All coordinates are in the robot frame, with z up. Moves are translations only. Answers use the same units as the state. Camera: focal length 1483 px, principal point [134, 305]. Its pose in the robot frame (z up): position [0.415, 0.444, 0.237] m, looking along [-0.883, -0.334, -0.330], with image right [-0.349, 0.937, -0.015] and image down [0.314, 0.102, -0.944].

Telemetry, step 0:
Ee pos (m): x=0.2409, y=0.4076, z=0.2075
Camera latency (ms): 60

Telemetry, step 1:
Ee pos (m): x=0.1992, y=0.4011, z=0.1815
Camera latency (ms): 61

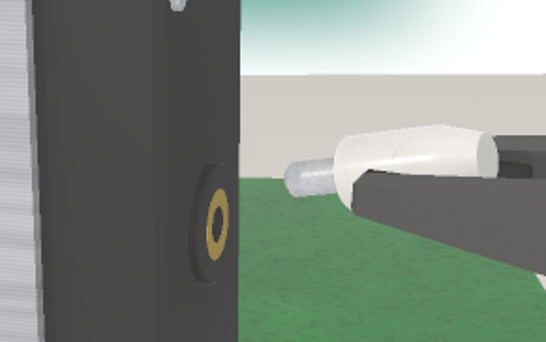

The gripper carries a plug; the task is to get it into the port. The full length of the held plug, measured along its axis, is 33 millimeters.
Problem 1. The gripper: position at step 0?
x=0.2409, y=0.4076, z=0.2075
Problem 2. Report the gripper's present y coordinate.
0.4011 m
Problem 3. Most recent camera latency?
61 ms
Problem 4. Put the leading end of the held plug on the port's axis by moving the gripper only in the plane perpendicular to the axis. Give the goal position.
x=0.2026, y=0.4011, z=0.1742
